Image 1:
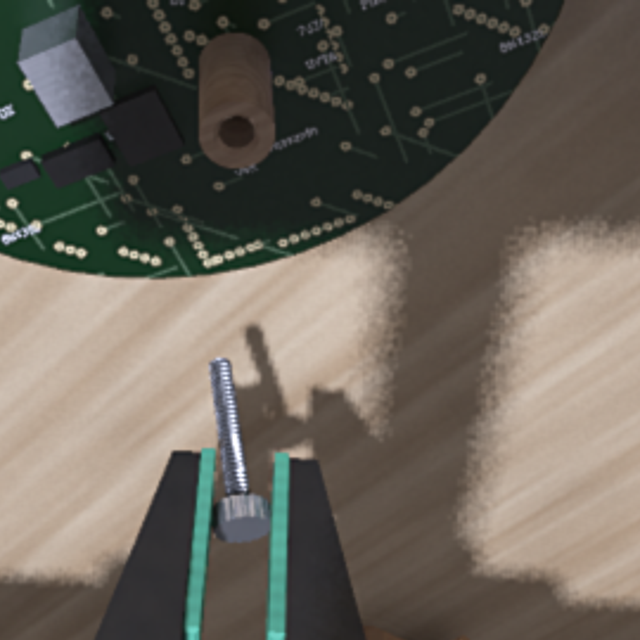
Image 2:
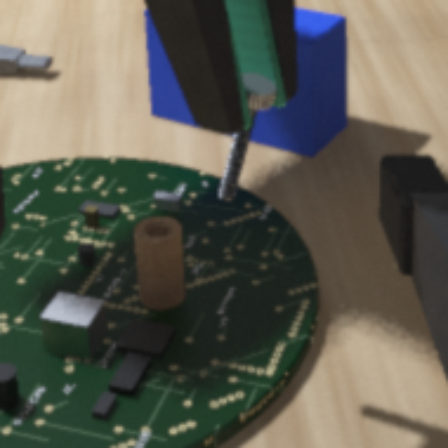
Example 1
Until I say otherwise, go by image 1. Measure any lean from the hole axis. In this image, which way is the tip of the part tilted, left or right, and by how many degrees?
Left, 6 degrees

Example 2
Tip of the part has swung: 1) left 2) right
1

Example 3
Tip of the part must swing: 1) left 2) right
2

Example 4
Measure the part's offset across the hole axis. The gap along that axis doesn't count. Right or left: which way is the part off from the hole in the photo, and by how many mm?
Left, 2.9 mm

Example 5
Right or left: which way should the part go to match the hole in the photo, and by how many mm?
Right, 2.9 mm

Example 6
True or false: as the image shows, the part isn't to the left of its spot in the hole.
False

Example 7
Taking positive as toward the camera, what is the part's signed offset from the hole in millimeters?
-21.5 mm

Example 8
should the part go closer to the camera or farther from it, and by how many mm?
closer to the camera, 21.5 mm

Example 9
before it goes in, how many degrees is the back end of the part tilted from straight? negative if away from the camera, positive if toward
-14°

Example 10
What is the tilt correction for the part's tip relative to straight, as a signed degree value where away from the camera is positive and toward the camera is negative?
+14°
